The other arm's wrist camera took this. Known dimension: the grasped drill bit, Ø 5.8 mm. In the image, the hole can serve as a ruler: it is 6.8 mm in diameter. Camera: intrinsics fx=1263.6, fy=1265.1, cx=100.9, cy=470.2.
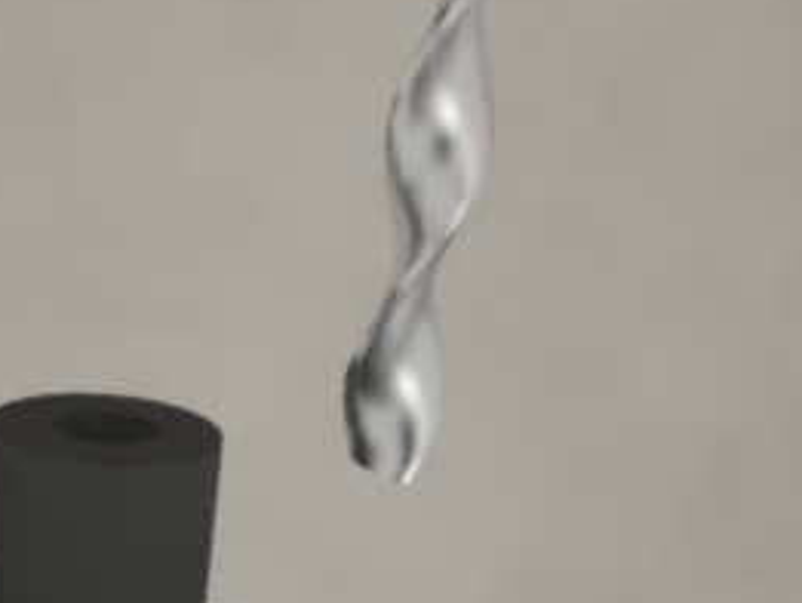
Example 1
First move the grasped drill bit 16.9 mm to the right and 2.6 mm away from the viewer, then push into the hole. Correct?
No. That move goes the wrong way. Move the grasped drill bit 16.9 mm to the left and 2.6 mm away from the viewer. Then slide it straight in.
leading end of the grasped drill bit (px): (379, 465)
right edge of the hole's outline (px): (157, 432)
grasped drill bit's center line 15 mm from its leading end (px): (425, 211)
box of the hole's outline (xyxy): [50, 410, 157, 443]
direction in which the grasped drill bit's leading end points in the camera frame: [-0.10, 0.94, 0.32]
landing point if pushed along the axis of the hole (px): (379, 468)
